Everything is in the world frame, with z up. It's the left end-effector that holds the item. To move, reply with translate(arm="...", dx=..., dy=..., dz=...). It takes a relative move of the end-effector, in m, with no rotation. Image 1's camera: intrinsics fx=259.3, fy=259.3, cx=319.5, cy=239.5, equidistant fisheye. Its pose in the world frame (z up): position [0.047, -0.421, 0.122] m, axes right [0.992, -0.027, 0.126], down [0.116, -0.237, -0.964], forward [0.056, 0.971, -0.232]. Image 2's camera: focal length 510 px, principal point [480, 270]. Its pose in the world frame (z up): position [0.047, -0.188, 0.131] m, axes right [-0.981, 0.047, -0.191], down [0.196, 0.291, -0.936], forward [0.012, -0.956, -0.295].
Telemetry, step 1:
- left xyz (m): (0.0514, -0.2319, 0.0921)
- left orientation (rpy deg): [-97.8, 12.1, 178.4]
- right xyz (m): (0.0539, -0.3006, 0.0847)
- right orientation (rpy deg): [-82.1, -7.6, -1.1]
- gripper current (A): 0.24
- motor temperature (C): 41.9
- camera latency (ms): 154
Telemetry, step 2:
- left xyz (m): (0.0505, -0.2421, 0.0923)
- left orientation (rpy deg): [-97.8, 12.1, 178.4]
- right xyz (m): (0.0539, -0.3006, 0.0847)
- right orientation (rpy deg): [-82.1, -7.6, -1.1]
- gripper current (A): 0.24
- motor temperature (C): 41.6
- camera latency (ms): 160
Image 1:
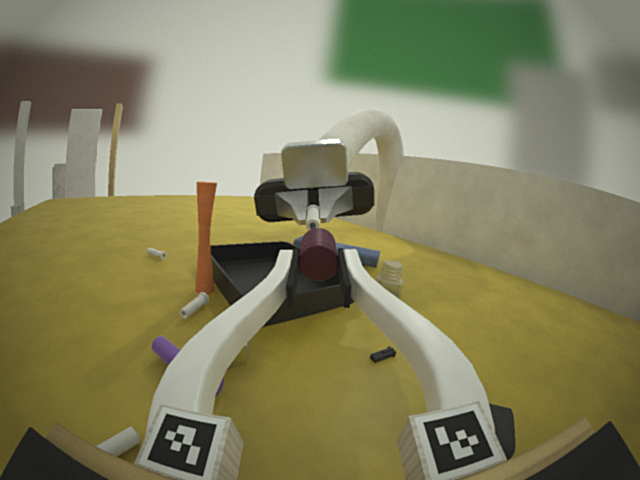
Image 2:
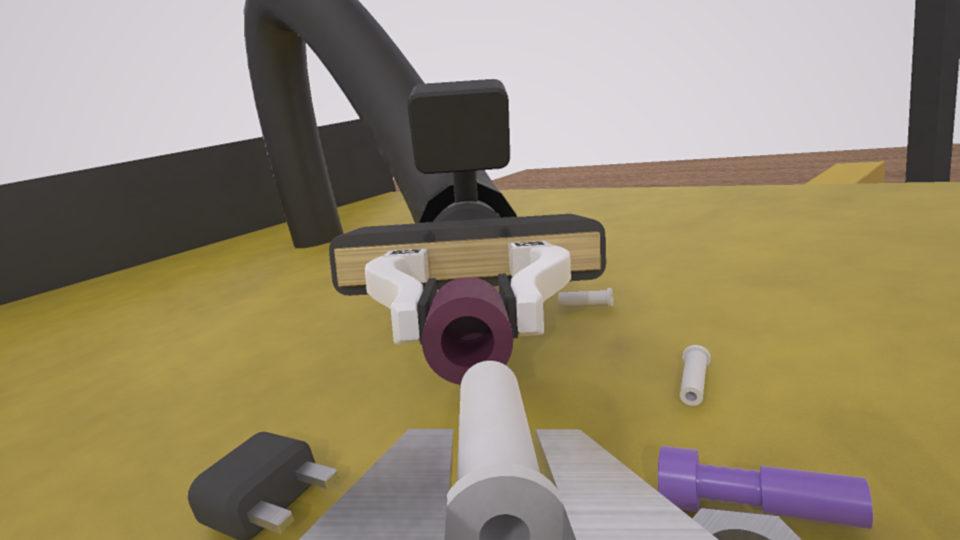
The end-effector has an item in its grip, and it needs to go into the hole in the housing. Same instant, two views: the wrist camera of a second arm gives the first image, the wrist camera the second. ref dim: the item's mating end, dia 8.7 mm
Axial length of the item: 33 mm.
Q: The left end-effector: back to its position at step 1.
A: translate(arm="left", dx=0.0009, dy=0.0102, dz=-0.0002)
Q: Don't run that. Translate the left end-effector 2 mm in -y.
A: translate(arm="left", dx=0.0000, dy=-0.0020, dz=0.0000)
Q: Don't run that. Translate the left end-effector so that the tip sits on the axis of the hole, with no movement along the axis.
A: translate(arm="left", dx=0.0036, dy=0.0001, dz=-0.0007)
